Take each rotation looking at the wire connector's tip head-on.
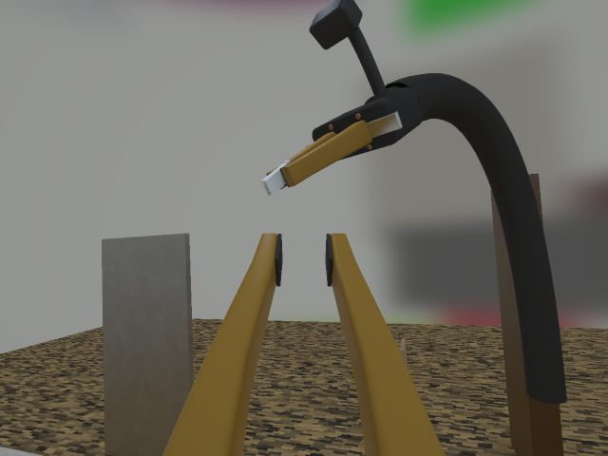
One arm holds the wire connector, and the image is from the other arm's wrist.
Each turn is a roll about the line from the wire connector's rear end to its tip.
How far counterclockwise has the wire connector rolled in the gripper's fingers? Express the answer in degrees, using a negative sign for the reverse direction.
-11.7
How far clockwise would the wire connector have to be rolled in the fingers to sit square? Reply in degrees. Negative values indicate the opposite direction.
-11.7
